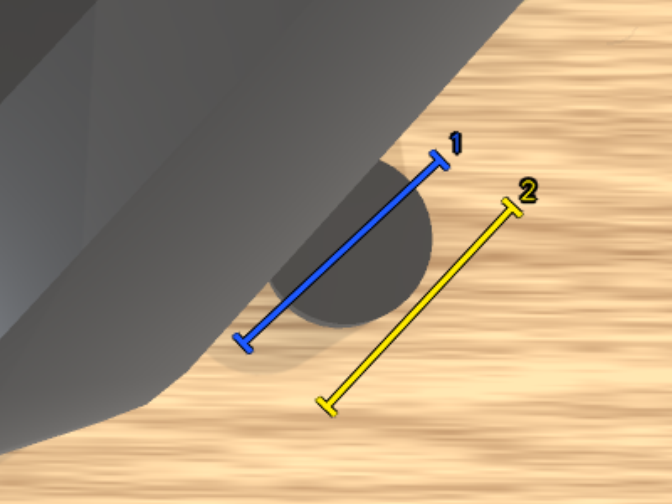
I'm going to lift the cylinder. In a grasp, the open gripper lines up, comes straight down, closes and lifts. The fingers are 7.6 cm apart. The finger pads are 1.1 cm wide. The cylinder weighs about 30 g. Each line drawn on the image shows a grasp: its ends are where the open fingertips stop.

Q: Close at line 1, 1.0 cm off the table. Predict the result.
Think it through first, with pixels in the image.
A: Open fingertips: (242, 343) and (439, 160)
Way in: clear.
The fingers overlap it by 1.0 cm from their tips.
Width at the pads: 4.5 cm
Once gripped, the pads press on it head-on.
Weight: about 30 g
Center of mass: (342, 244), 0.1 cm horizontally from the middle of where it's gripped
The pads can hold that.
Answer: It's held firmly, and lifts cleanly.
